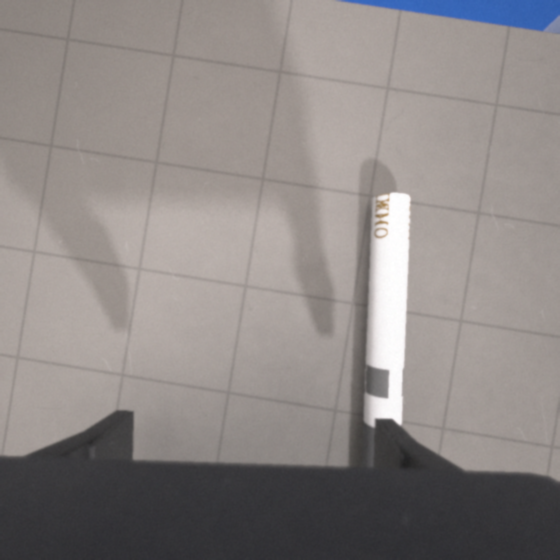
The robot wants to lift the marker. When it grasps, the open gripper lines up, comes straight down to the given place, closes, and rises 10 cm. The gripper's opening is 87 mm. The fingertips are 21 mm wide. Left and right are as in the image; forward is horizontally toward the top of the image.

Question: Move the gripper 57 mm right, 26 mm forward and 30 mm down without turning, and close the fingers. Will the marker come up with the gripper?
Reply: Yes

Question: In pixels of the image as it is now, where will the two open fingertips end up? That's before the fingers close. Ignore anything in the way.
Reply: [289, 351] and [483, 356]

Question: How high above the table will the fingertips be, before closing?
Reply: 7 mm
